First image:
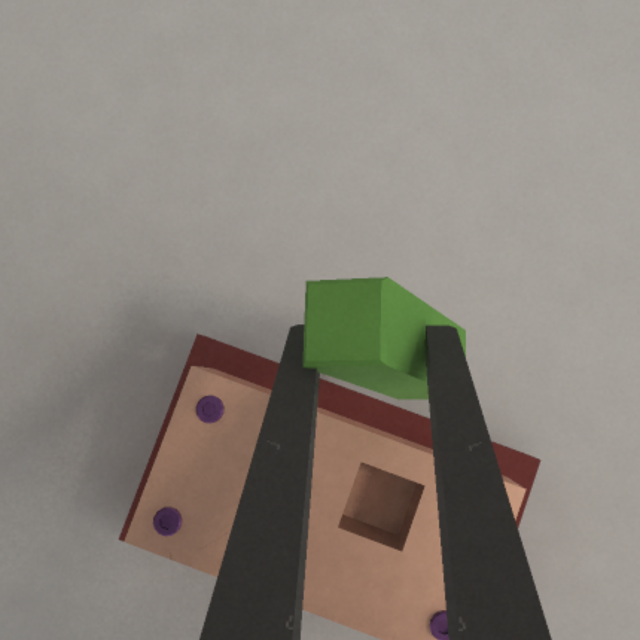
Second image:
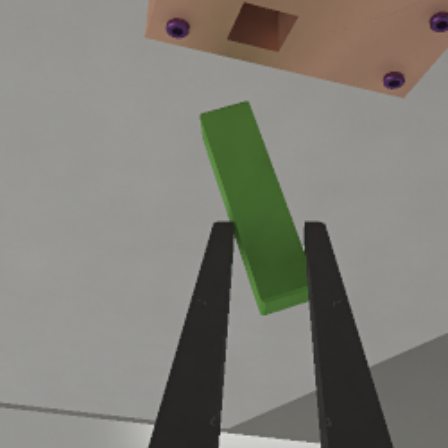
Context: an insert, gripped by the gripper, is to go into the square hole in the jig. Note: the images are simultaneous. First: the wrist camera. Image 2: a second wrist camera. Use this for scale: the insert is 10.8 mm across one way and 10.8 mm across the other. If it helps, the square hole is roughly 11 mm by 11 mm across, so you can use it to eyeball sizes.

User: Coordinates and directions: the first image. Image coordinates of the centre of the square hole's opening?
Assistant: (381, 506)

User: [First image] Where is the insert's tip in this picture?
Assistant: (433, 365)

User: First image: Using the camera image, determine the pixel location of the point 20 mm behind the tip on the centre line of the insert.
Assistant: (397, 347)

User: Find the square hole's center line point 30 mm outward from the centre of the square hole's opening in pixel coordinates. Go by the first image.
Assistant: (384, 531)

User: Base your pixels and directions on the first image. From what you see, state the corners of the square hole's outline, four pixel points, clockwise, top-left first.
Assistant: (361, 461), (425, 485), (402, 551), (337, 527)

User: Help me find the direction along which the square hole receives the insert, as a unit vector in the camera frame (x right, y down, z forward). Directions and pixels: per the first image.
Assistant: [0.01, 0.14, 0.99]

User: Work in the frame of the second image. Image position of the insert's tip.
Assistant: (224, 118)

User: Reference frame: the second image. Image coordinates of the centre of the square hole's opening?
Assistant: (261, 28)

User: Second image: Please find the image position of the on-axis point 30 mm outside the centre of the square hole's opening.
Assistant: (260, 158)

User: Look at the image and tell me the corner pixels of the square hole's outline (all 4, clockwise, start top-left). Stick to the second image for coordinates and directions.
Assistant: (243, 2), (298, 16), (278, 52), (226, 39)

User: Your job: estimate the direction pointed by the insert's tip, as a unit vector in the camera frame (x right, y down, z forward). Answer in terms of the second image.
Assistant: [-0.31, -0.86, 0.41]

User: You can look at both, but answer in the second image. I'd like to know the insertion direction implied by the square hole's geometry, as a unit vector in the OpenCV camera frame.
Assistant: [0.01, -0.85, 0.53]

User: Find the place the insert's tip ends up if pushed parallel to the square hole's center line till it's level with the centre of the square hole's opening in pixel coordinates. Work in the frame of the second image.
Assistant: (225, 97)

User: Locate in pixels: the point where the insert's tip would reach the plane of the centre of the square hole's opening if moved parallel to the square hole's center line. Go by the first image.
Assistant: (431, 366)

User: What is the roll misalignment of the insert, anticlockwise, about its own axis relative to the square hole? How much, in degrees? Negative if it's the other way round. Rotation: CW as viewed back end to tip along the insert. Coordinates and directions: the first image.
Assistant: 20

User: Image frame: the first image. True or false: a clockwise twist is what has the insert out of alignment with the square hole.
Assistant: False

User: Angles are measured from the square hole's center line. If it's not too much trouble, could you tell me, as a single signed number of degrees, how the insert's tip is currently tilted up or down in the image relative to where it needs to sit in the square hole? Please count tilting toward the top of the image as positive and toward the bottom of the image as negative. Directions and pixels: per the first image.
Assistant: -6°

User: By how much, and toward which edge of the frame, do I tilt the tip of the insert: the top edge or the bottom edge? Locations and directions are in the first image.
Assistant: 6° toward the top edge

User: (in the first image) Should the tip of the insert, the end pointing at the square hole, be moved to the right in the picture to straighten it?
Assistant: No

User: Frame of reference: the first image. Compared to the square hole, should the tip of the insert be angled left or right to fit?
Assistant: Left.

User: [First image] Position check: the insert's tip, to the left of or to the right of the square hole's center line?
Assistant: Right

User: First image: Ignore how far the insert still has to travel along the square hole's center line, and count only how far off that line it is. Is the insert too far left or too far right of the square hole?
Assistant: right

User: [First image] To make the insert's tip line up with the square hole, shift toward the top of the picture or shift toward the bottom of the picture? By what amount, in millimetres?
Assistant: 22.5 mm down

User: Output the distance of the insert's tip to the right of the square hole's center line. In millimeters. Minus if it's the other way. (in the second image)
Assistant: -7.2

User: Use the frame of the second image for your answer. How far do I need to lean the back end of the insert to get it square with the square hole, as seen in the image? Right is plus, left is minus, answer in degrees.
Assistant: -19°
